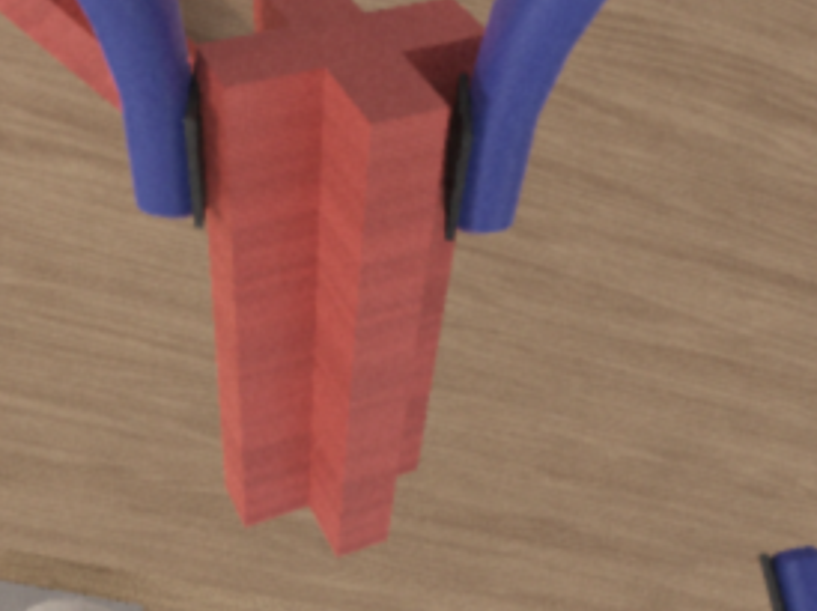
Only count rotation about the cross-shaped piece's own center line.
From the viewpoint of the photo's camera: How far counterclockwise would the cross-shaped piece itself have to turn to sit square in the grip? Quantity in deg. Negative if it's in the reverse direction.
-26
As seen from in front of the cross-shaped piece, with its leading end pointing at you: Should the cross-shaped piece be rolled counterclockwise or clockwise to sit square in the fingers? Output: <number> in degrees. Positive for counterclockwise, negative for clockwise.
26
